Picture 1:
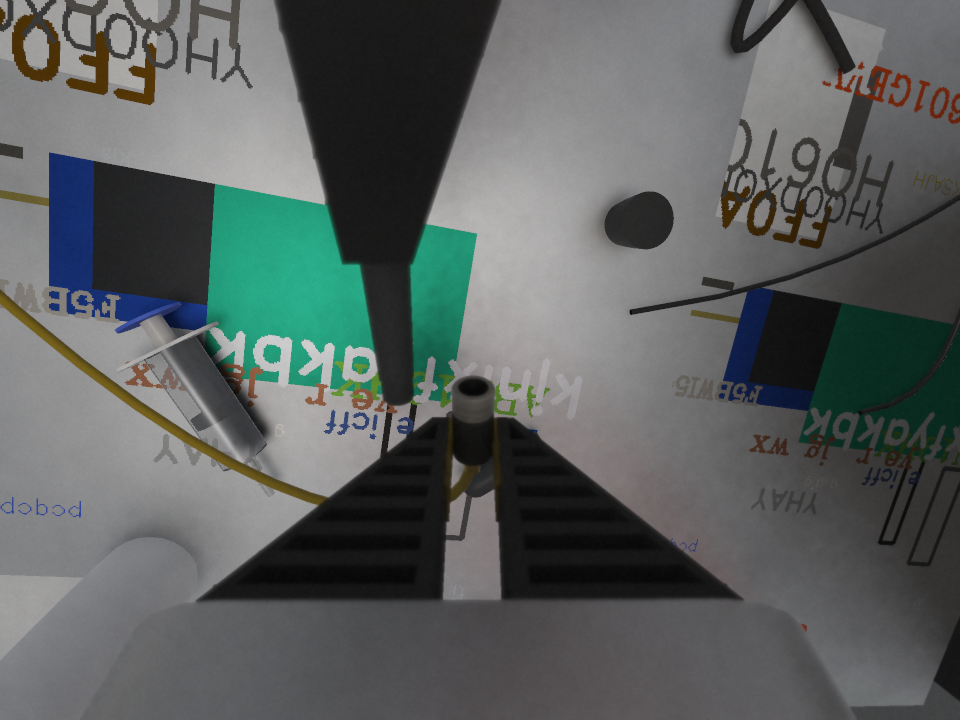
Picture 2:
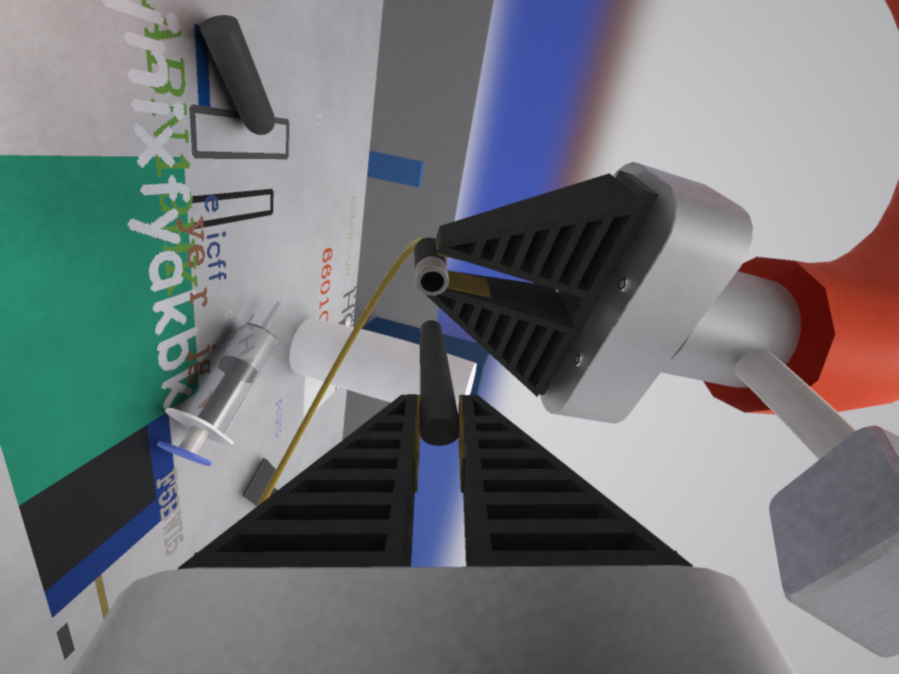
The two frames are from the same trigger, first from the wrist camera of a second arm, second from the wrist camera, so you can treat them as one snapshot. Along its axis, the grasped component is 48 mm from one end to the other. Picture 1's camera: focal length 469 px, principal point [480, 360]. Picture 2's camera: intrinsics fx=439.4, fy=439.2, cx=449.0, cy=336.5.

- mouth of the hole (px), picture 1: [473, 387]
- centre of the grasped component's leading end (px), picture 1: [398, 396]
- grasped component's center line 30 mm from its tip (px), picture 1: [387, 285]
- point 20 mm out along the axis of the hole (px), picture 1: [474, 318]
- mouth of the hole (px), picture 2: [432, 281]
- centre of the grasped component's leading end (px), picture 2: [430, 328]
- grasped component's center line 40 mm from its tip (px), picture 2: [438, 410]
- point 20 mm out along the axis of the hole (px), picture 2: [436, 315]
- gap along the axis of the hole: 0 mm
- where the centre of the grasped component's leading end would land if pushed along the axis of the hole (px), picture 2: [430, 328]
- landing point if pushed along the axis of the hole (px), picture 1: [398, 397]

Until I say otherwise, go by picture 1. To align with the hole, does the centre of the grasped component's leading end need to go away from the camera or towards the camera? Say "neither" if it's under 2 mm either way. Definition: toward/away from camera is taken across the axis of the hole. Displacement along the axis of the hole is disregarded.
away

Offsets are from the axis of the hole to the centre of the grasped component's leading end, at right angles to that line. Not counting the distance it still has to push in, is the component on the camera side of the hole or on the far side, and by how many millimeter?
On the camera side, 3 mm.

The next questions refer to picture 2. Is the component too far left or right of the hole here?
left

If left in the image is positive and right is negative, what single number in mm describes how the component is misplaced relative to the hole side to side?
+2 mm
